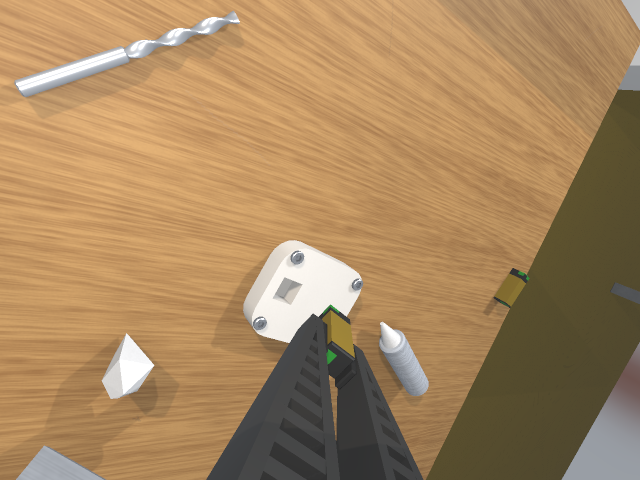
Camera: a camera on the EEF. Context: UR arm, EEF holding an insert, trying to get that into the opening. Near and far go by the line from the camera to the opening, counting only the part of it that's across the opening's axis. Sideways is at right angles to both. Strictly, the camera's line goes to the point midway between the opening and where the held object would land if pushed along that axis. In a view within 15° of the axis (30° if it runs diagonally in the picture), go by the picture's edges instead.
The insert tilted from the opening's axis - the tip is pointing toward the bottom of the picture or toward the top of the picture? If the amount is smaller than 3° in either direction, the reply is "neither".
Up
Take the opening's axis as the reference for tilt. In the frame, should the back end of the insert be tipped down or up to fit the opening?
up
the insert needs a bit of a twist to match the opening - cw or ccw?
ccw
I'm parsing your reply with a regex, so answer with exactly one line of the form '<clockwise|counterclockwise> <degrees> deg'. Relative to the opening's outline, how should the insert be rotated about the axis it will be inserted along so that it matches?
counterclockwise 7 deg
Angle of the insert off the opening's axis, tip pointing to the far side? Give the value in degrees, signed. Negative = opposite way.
24
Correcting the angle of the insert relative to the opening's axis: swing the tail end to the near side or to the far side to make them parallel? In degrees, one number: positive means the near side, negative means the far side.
-24
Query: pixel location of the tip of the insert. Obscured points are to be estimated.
(331, 319)
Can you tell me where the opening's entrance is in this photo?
(287, 291)
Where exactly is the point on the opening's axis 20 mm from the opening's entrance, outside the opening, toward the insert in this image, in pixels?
(310, 314)
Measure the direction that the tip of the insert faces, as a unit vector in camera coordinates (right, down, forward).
[0.01, -0.31, 0.95]
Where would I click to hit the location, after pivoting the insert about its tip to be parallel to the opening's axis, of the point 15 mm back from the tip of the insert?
(355, 342)
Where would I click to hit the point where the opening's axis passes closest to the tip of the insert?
(326, 330)
